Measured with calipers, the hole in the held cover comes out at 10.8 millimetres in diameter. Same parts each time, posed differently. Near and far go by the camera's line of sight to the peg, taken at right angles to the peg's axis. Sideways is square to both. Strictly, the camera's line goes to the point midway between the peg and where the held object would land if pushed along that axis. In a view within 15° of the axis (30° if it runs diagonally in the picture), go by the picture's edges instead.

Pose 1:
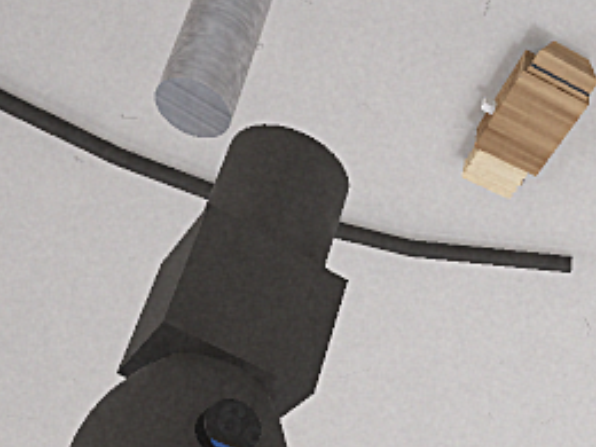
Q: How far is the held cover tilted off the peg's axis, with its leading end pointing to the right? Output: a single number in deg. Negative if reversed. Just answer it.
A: 2

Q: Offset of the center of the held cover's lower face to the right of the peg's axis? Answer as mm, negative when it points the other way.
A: 14.4

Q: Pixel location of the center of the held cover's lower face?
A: (290, 168)

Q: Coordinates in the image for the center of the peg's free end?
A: (193, 108)

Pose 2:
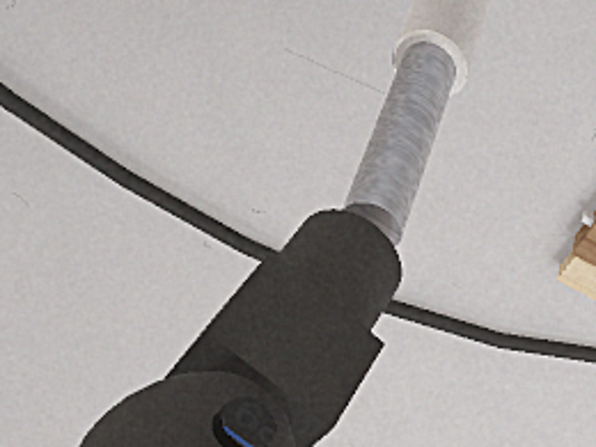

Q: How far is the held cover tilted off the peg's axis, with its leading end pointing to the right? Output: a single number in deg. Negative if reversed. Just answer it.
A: 10

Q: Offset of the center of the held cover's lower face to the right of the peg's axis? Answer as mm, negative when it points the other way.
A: -1.3

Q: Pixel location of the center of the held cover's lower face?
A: (350, 256)

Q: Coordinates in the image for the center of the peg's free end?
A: (370, 227)

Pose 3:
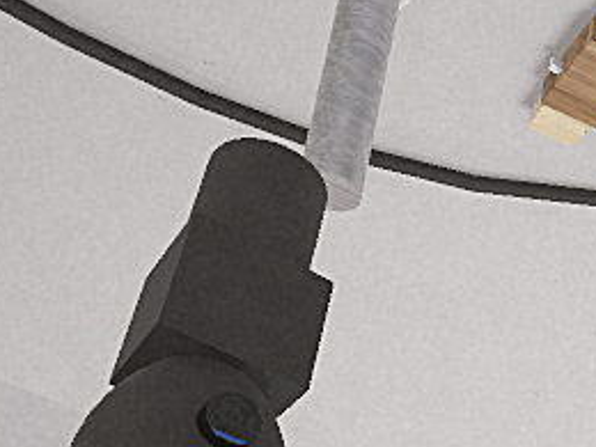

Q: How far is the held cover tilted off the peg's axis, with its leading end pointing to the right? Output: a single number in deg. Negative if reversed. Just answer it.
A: 2

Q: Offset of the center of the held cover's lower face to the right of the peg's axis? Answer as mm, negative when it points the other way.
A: -8.9

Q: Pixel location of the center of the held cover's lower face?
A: (268, 182)

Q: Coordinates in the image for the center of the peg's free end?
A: (329, 192)

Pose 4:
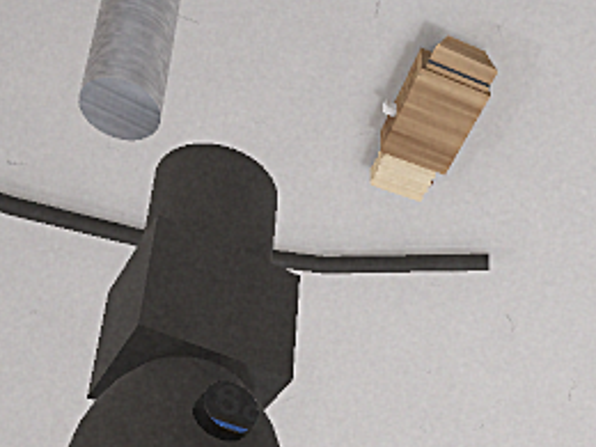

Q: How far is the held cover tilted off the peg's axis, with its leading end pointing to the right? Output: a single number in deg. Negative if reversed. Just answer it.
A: 1

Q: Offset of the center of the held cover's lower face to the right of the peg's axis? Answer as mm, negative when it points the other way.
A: 13.9

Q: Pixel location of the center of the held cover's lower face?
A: (217, 188)

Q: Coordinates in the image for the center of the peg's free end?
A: (120, 110)

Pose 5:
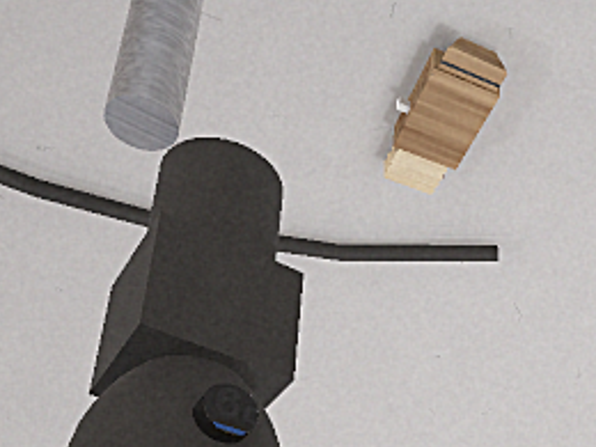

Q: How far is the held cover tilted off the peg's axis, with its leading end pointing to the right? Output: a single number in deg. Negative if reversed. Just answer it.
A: 0

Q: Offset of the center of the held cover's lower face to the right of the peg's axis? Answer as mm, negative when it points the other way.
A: 12.0

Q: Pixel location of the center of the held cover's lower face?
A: (222, 182)

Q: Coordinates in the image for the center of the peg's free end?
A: (141, 123)

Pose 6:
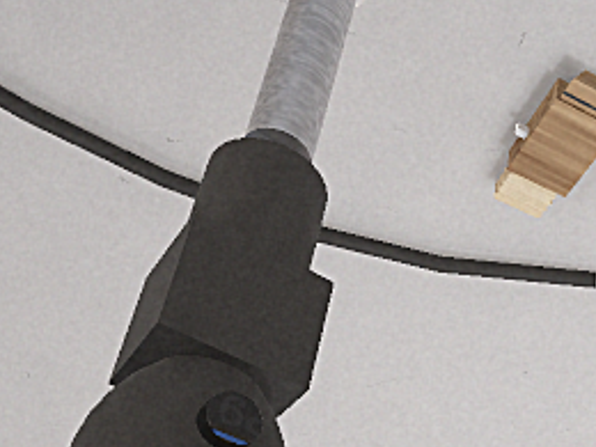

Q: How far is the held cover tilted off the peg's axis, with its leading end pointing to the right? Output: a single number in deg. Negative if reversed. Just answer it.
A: 0

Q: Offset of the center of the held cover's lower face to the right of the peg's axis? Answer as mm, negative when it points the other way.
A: 0.0

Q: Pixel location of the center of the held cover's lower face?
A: (268, 182)

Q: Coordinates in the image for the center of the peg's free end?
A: (277, 155)

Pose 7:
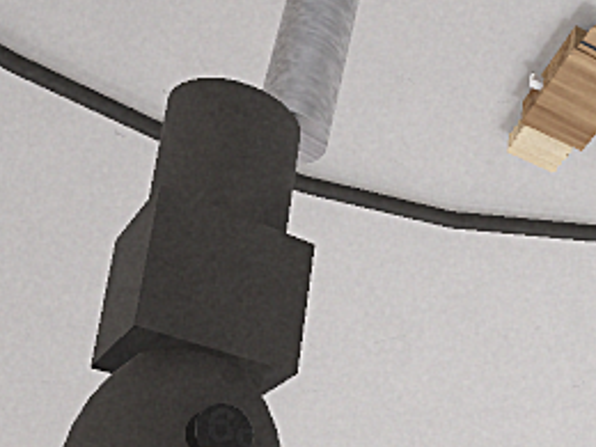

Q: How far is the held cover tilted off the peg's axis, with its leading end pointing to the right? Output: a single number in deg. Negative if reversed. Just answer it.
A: -4

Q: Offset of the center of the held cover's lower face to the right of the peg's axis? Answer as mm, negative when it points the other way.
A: -7.3

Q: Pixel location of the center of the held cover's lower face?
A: (235, 118)

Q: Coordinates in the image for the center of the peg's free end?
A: (290, 137)

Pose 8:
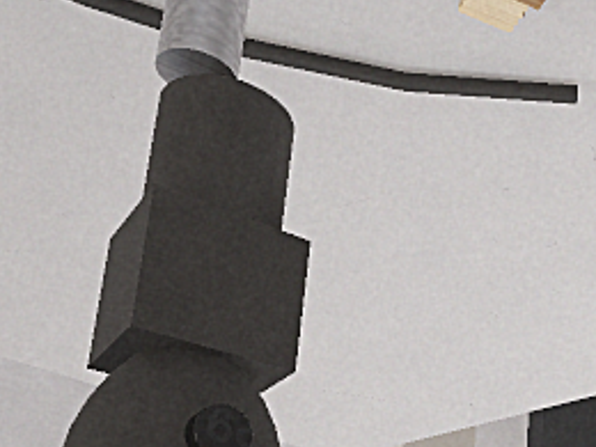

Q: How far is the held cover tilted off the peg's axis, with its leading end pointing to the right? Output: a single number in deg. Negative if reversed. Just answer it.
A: 0

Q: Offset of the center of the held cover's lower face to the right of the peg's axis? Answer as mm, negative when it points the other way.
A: 4.6

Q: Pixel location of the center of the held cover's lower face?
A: (228, 114)

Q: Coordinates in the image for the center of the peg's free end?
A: (196, 74)
